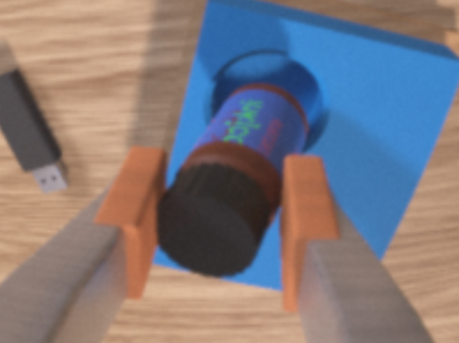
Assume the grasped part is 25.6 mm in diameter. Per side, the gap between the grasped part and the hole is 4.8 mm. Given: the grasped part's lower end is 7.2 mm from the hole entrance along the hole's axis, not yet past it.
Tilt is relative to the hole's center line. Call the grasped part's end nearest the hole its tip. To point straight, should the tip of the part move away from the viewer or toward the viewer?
away
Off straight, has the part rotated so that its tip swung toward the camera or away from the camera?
Toward the camera
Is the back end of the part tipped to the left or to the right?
left
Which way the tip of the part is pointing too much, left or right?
It points too much to the right.
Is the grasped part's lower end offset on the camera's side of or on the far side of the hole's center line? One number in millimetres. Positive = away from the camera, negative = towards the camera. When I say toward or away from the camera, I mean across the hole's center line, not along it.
-0.1
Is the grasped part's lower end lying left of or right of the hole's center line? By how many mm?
Left, 0.3 mm
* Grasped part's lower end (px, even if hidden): (266, 119)
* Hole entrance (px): (266, 110)
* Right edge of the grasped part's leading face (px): (302, 122)
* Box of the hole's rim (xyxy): [210, 56, 323, 159]
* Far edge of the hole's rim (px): (268, 159)
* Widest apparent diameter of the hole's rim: 114 px
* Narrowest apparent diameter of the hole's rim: 103 px
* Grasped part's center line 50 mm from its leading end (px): (207, 228)
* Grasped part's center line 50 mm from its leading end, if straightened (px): (268, 220)
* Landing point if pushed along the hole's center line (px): (265, 109)
